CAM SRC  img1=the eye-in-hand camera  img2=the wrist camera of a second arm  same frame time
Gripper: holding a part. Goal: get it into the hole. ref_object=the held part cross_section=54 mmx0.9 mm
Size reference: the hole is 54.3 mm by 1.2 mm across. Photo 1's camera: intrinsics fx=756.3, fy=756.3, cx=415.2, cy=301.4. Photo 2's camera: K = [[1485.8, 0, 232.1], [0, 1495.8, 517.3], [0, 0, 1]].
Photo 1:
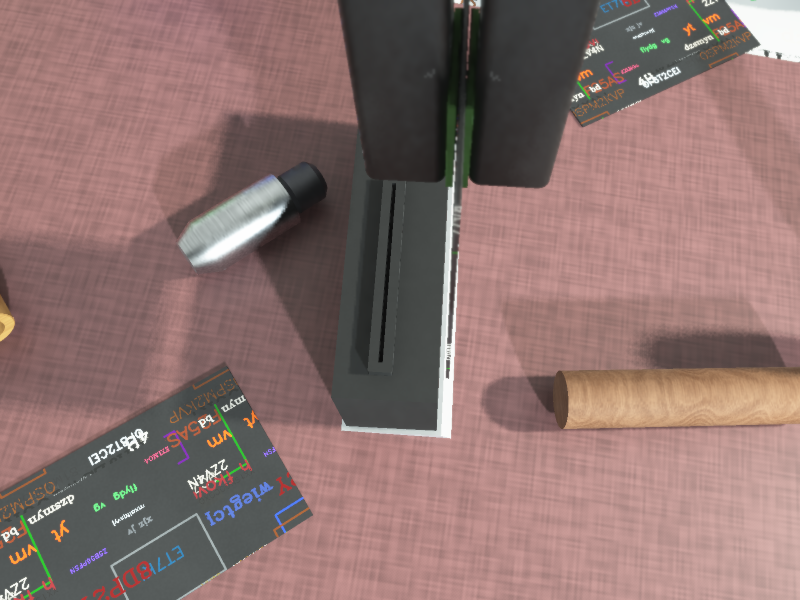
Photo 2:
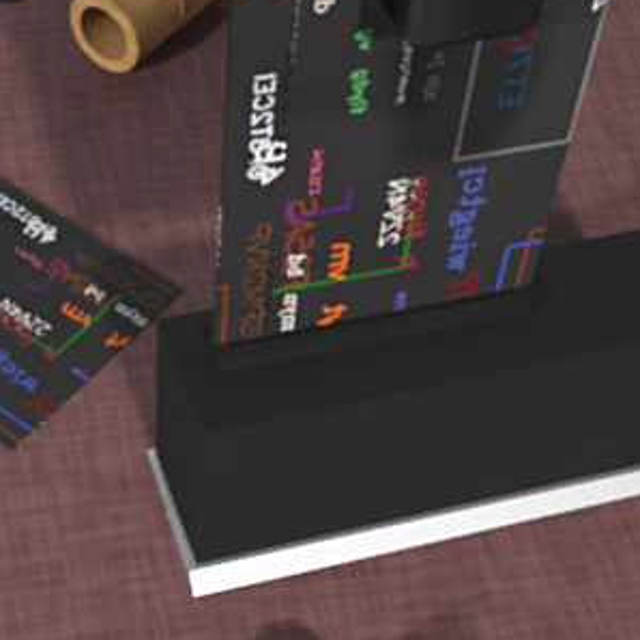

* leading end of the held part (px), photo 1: (451,273)
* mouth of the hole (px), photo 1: (387,268)
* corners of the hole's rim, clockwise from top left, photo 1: (391,186), (396,186), (382,358), (378,358)
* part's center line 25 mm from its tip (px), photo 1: (454,228)
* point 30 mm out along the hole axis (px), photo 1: (380,219)
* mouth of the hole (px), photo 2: (373,317)
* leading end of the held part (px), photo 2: (375,312)
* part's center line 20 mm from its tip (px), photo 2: (391,214)
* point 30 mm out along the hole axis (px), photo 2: (396,183)
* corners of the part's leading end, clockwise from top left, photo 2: (221,339), (520,282), (522,286), (222,343)
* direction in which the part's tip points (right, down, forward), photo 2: [-0.05, 0.62, 0.79]
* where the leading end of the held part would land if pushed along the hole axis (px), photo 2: (360,399)
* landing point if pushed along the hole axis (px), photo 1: (450,302)
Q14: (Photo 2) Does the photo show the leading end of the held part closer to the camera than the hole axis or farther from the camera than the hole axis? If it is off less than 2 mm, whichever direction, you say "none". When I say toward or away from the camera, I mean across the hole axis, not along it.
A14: closer
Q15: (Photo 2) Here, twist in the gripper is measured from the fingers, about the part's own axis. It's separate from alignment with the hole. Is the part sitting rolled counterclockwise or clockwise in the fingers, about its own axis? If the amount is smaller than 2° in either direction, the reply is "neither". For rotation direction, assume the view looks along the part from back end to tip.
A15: neither
